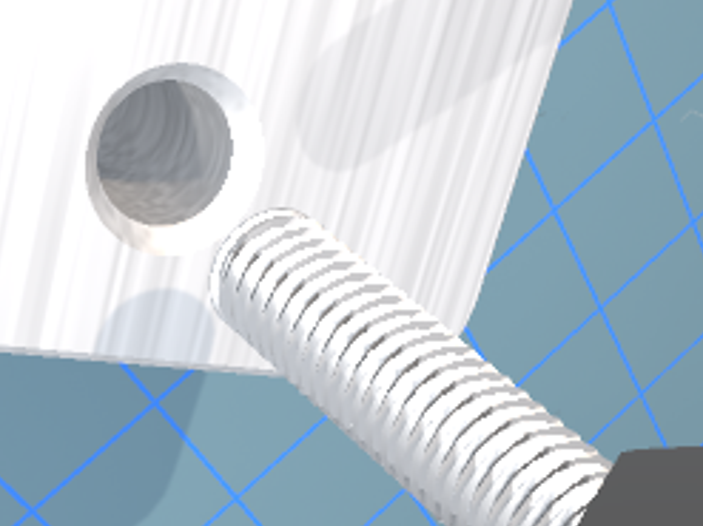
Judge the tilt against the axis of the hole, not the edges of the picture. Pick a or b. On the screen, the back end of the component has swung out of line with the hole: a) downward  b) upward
a

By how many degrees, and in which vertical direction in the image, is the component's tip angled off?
4° up

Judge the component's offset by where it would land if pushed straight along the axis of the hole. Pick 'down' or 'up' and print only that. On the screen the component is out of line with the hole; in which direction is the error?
down

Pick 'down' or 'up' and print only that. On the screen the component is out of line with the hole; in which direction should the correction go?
up

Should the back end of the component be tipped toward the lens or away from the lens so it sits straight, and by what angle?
Toward the lens, 6°

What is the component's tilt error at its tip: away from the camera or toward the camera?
The tip is off by 6° toward the camera.

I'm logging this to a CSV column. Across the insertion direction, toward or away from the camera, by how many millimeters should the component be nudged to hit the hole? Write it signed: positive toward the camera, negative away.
5.1

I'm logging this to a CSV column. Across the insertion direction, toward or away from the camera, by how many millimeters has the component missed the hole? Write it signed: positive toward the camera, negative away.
-5.1
